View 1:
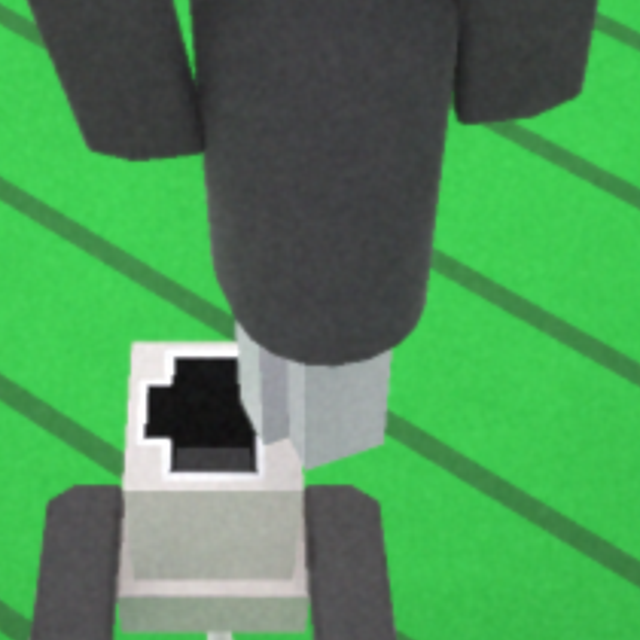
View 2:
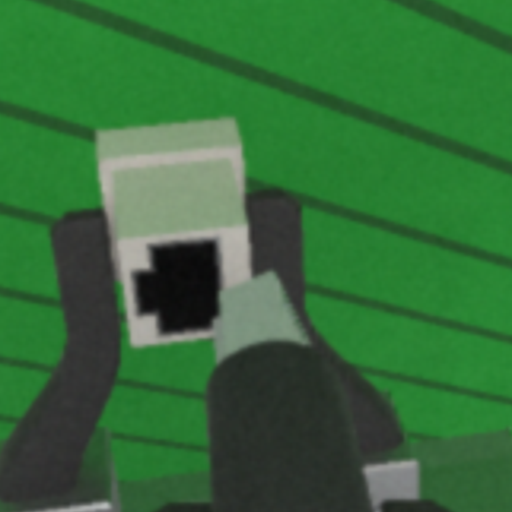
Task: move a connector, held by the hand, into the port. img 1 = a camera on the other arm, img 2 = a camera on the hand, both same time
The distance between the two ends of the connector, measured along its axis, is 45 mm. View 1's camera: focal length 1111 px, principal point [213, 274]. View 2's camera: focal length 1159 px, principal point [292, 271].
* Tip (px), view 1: [315, 403]
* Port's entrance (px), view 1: [213, 412]
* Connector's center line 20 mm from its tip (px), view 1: [317, 228]
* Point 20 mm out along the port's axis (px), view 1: [213, 253]
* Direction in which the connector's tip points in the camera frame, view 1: [0.06, 0.68, 0.73]
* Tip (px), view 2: [265, 317]
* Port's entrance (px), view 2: [188, 287]
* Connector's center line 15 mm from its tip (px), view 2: [278, 401]
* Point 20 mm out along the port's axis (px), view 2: [206, 398]
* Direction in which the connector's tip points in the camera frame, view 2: [-0.10, -0.55, 0.83]
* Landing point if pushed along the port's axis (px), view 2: [260, 294]
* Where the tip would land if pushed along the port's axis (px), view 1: [311, 434]

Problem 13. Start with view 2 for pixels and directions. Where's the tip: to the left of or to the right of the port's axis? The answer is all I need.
Right

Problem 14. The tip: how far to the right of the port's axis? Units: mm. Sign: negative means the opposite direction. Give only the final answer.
+8.0

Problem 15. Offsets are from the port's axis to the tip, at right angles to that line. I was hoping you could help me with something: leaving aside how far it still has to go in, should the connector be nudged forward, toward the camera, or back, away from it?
forward

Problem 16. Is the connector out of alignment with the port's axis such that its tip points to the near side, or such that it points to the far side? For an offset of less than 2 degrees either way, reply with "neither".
neither

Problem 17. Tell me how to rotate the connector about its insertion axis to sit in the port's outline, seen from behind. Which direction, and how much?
Clockwise, 19.6 degrees

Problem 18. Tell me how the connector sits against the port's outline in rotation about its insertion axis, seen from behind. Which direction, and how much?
Counterclockwise, 19.6 degrees

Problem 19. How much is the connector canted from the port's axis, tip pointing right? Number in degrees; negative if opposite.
+3.3

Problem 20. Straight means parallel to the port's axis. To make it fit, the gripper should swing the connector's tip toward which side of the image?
Left
